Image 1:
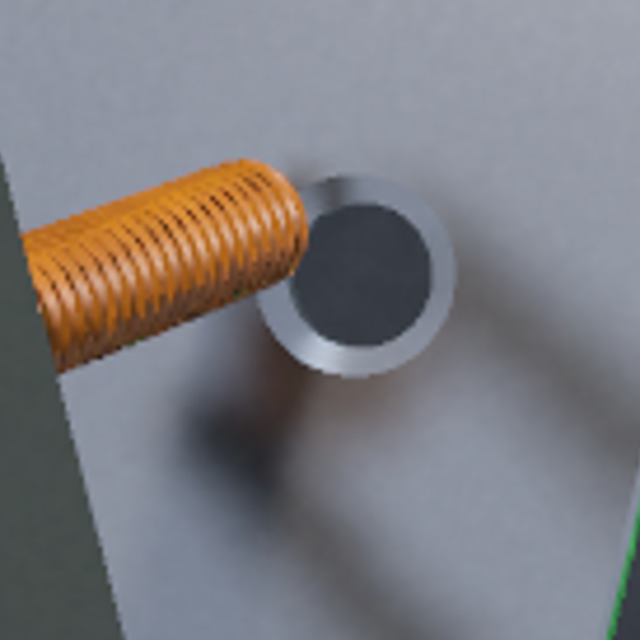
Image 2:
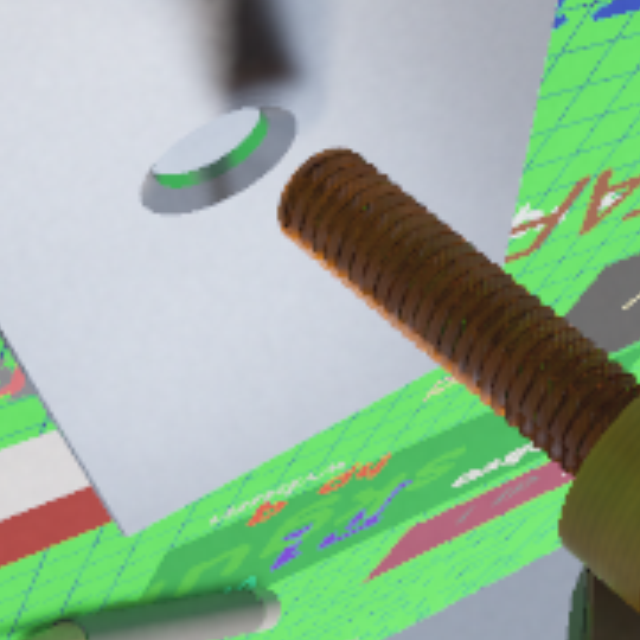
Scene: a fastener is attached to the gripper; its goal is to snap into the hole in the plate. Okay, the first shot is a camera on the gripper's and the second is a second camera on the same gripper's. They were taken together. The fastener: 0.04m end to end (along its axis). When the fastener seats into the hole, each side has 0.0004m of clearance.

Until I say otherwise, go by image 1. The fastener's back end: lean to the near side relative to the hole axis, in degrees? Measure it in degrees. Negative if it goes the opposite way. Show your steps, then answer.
Tip at (253, 222)
10 mm back along its center line: (150, 262)
If it were straight, that would be at (190, 217)
The difference has a component of 40.8 px to the far side
At about 16.88 px/mm, that's 40.8 / 16.88 = 2.4 mm
Its back end leans asin(2.4 / 10) = 14° that way, so its tip points to the near side
Answer: -14

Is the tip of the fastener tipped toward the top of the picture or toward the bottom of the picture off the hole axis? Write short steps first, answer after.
Tip at (253, 222)
10 mm back along its center line: (150, 262)
If it were straight, that would be at (190, 217)
The difference has a component of 46.9 px toward the bottom of the picture
At about 17.96 px/mm, that's 46.9 / 17.96 = 2.6 mm
Its back end leans asin(2.6 / 10) = 15° that way, so its tip points toward the top of the picture
Answer: up

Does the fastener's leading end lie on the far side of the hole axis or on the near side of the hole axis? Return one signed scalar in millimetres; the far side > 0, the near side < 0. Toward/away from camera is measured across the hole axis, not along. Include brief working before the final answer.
Image 1: tip at (253, 222), hole at (352, 275)
Image 2: tip at (318, 192), hole at (220, 161)
Let g be the gap along the axis, d the offset away from image 1's camera, and s the offset downward in image 1
s ≈ -2.8 mm
In image 1 it looks 5.7 mm out along the axis: 0.3 g + 0.95 d + 0.03 s = 5.7
In image 2 it looks 5.1 mm out along the axis: 0.91 g + 0.01 d - 0.42 s = 5.1
Solving: g = 4.3 mm, d = 4.7 mm
Answer: 4.7

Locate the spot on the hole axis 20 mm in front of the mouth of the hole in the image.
(231, 272)

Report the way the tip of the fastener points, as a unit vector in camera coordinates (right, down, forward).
[0.73, -0.26, 0.64]

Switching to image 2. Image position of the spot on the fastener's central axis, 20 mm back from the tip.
(512, 351)

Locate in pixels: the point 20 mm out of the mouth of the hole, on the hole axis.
(370, 398)

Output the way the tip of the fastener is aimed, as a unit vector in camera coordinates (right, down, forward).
[-0.73, -0.59, 0.35]

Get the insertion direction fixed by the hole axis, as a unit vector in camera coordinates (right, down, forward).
[-0.55, -0.83, 0.14]

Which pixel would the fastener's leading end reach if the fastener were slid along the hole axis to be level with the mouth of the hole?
(287, 143)

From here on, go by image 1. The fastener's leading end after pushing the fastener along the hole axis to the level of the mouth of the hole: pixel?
(278, 224)

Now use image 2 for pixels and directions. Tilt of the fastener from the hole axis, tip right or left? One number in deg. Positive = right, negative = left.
-15

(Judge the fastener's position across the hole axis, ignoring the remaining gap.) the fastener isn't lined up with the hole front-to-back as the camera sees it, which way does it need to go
forward, toward the camera
